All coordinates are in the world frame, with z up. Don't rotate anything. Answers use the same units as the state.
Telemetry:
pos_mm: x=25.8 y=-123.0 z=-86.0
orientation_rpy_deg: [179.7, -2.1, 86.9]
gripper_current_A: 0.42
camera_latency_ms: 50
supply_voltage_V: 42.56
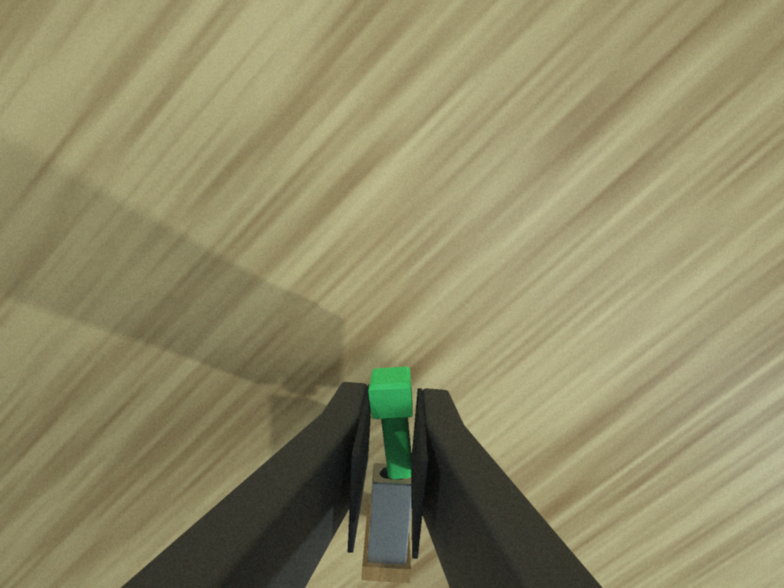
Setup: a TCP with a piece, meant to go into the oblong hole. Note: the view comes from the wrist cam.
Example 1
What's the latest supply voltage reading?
42.56 V
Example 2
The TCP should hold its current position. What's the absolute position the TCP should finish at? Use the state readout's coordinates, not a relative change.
x=25.8 y=-123.0 z=-86.0
